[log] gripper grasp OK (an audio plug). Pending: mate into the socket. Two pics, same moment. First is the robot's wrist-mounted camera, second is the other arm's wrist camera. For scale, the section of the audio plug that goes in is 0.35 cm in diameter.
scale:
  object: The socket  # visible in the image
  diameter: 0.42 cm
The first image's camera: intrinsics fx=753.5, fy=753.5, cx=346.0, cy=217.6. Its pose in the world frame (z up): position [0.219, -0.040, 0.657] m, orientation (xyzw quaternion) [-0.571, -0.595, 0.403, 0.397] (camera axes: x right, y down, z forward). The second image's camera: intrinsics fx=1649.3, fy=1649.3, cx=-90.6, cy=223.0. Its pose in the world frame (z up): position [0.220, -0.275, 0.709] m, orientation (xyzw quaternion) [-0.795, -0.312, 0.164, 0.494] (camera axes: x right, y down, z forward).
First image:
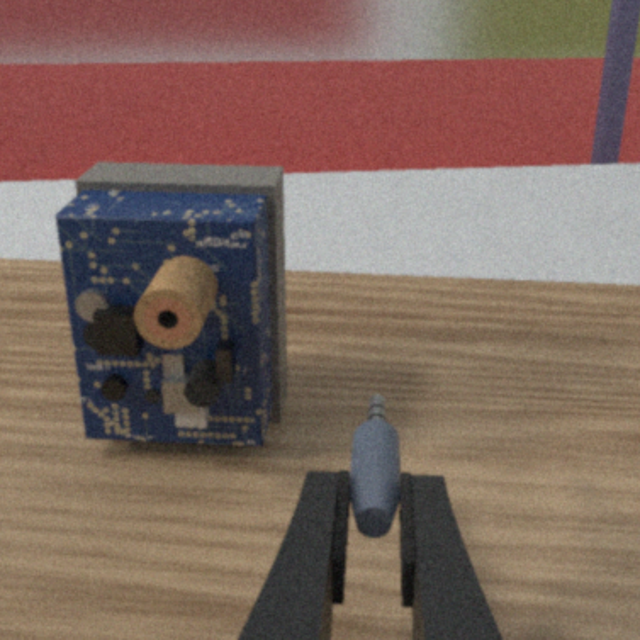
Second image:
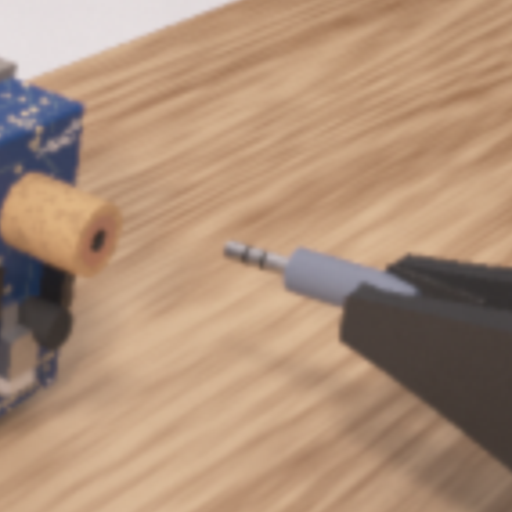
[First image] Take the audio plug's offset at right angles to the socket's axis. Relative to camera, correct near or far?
Near

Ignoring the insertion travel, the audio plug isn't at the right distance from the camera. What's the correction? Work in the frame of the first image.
Bring it closer to the camera.

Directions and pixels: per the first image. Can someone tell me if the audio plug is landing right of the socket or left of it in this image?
It's landing right of it.

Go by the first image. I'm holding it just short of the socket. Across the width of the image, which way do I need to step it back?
To the left.

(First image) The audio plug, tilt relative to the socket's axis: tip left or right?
right

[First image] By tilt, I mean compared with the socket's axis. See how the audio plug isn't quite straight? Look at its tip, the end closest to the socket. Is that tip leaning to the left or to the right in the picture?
Right

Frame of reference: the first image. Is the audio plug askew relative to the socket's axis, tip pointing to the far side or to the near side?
far side

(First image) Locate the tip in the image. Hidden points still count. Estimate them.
[377, 401]

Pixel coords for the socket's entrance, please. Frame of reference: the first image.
[167, 319]

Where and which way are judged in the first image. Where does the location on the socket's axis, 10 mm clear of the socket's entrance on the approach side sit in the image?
[152, 346]

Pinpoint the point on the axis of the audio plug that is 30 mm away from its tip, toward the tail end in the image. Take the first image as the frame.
[374, 496]

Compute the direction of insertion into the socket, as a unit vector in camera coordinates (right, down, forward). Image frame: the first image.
[0.05, -0.36, 0.93]

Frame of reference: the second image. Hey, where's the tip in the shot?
[226, 249]

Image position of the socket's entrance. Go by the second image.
[98, 240]

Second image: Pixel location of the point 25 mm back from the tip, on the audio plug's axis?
[352, 287]

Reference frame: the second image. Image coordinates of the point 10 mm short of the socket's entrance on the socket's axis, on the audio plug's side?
[150, 263]

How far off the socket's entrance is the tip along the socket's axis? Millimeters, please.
1.1 mm

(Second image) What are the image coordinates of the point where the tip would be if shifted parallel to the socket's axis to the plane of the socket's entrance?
[221, 247]

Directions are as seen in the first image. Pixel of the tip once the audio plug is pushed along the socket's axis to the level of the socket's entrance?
[377, 398]
